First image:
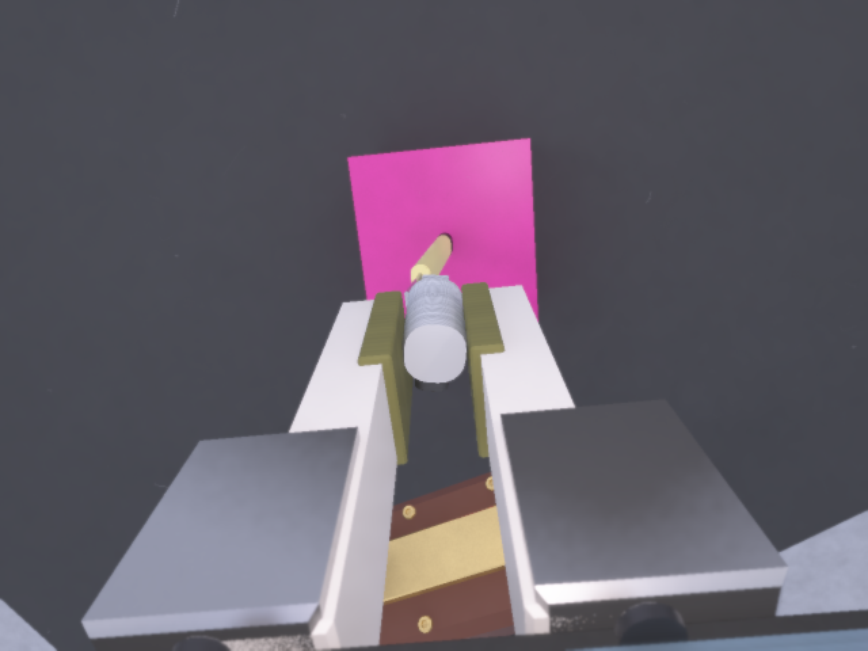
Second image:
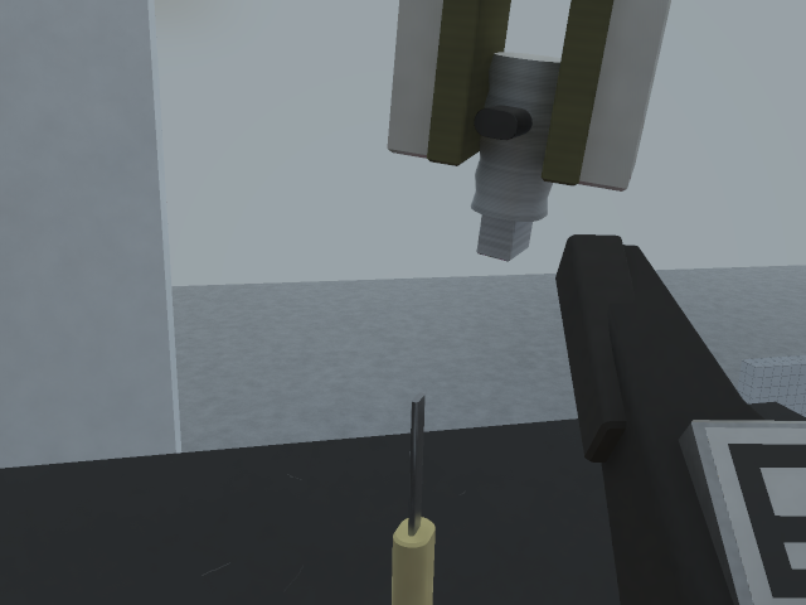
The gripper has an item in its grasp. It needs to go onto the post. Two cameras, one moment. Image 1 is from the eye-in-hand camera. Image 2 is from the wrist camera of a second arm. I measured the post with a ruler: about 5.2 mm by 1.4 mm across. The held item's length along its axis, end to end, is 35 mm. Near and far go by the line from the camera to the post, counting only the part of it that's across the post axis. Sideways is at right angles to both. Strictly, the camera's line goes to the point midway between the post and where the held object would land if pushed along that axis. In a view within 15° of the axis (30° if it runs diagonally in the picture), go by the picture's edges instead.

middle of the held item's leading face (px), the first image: (434, 293)
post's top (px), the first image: (407, 299)
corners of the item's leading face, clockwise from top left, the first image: (422, 273), (449, 275), (446, 313), (420, 311)
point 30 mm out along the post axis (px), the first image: (387, 328)
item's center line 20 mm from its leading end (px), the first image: (434, 324)
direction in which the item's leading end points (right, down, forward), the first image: [0.00, -0.40, 0.92]
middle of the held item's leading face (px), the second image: (502, 250)
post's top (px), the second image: (418, 397)
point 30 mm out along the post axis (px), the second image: (423, 244)
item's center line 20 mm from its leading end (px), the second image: (519, 144)
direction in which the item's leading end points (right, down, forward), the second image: [-0.09, 0.91, 0.40]
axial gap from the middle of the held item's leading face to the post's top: 29 mm
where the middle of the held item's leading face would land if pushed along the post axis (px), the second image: (494, 392)
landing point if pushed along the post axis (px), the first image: (446, 271)

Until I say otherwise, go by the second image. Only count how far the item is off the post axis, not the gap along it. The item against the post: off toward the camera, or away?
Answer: away

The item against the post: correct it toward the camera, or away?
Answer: toward the camera

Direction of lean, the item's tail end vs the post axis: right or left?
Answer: right

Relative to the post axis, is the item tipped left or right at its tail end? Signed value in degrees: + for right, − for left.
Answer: 4.7

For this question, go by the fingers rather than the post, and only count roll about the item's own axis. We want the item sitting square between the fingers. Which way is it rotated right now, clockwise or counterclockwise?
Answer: Right now it's rotated clockwise, by 9.4°.

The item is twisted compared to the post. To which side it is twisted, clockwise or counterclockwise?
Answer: Clockwise

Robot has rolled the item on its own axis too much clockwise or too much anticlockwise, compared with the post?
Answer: clockwise

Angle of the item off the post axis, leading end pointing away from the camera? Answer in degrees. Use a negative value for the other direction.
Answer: 8.3

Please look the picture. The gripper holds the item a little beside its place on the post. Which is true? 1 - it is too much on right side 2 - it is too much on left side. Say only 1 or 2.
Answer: 1

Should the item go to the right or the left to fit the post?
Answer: It should go to the left.
